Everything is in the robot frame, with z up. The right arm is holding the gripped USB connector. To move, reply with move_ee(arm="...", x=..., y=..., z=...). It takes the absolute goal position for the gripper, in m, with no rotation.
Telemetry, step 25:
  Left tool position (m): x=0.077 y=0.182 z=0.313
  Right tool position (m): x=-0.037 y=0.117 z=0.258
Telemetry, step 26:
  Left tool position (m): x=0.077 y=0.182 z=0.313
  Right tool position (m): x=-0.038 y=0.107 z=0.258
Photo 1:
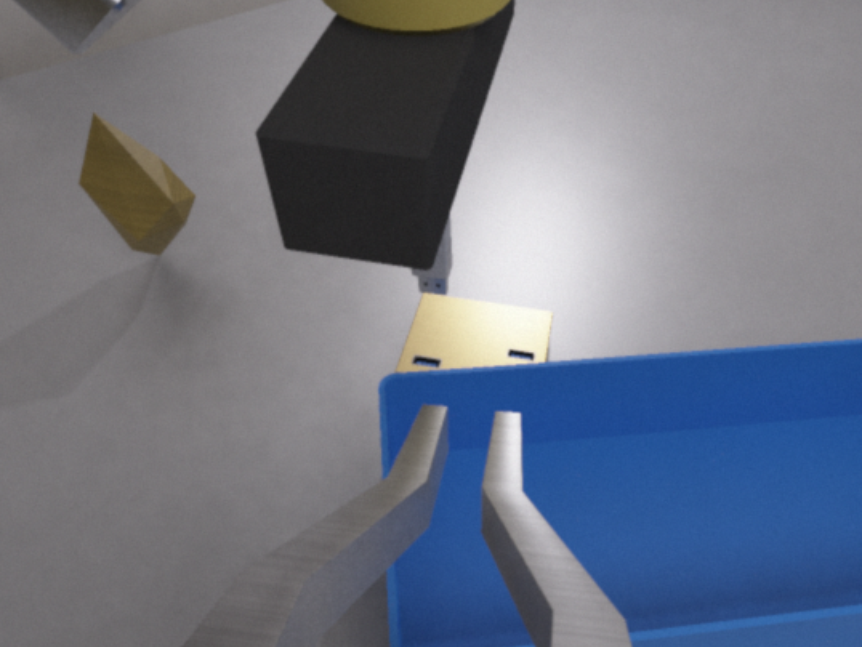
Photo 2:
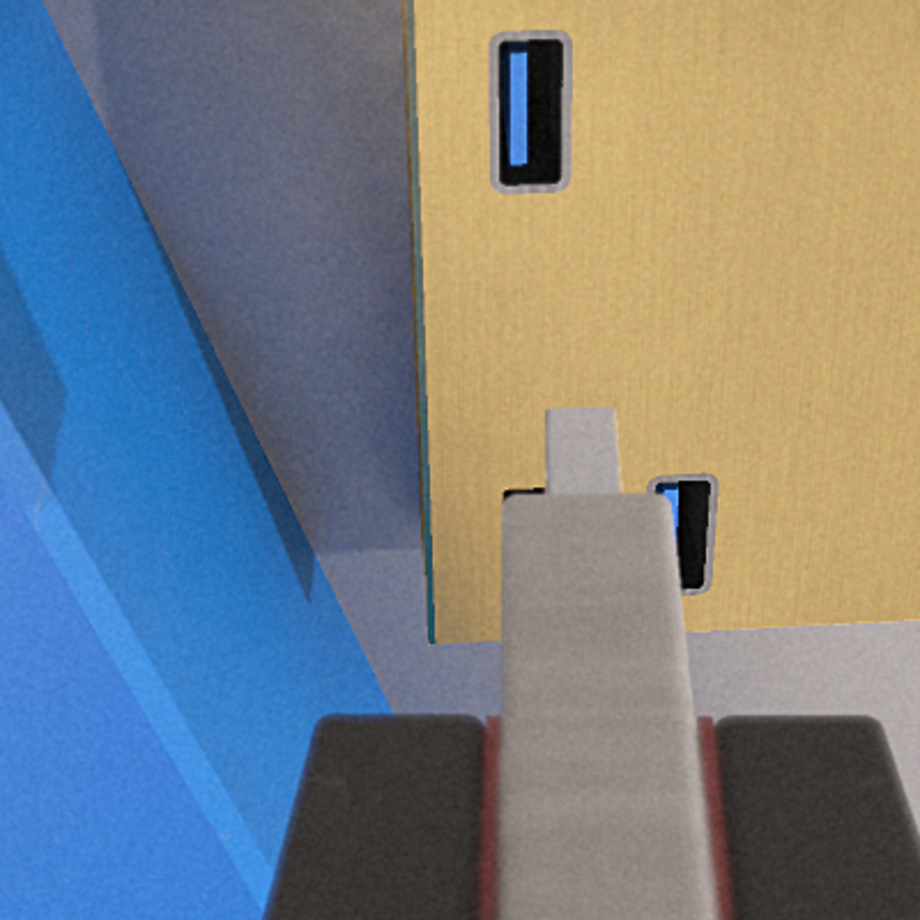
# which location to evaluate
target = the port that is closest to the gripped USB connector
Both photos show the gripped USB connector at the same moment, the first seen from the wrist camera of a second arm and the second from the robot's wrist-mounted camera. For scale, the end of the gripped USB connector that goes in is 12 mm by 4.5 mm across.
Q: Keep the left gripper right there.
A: move_ee(arm="left", x=0.077, y=0.182, z=0.313)
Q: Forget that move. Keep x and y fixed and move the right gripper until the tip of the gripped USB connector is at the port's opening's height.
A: move_ee(arm="right", x=-0.038, y=0.107, z=0.212)
